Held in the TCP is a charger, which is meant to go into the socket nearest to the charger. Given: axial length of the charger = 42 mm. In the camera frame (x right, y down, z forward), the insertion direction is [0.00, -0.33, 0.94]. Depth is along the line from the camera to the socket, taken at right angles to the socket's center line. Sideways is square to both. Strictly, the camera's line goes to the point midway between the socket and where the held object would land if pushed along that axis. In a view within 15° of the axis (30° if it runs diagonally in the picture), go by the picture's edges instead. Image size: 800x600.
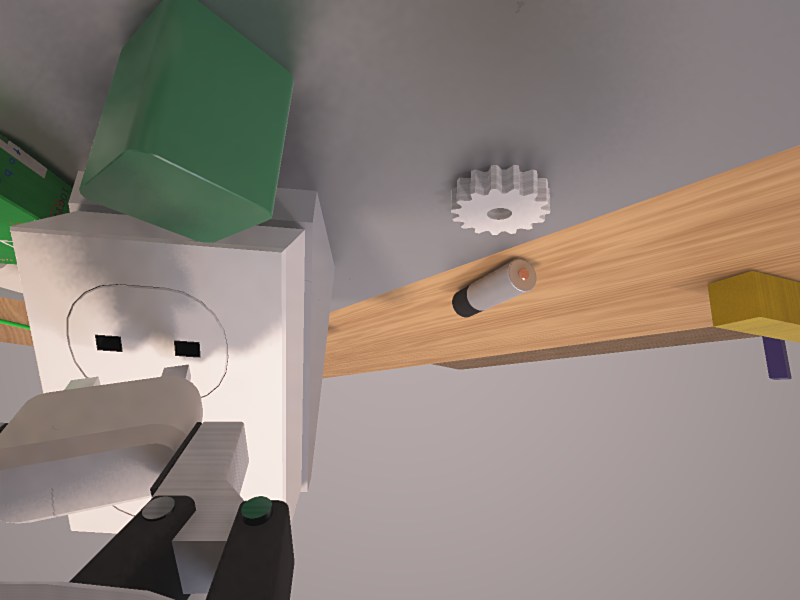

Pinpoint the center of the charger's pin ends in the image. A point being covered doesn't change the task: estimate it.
(133, 377)
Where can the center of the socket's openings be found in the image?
(148, 346)
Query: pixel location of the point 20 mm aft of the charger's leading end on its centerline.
(115, 418)
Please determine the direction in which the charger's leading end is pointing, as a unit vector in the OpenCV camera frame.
[-0.30, -0.32, 0.90]
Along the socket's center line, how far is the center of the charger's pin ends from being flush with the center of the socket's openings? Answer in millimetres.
8 mm
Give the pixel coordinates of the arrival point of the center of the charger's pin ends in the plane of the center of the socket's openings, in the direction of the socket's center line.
(149, 363)
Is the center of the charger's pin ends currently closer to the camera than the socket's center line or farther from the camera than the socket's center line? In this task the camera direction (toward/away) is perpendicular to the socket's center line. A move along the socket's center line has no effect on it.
farther
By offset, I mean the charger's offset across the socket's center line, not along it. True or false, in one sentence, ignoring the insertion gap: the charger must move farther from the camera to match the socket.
False, it must not move farther from the camera.
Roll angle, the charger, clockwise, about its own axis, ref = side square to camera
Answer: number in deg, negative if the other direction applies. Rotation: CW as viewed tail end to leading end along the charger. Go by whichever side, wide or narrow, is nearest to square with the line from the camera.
-29.6
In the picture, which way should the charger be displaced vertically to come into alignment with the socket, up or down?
Up
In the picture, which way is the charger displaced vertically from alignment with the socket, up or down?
Down
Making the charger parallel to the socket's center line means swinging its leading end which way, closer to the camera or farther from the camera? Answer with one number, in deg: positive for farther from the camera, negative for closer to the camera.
-13.5
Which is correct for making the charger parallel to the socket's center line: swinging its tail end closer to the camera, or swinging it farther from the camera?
farther
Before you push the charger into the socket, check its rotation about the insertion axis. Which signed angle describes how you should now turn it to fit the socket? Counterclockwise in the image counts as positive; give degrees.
-4.9°
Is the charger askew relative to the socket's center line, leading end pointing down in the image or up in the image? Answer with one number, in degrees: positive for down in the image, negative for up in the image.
-11.3
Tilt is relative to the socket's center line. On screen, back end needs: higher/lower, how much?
Higher, 11.3°
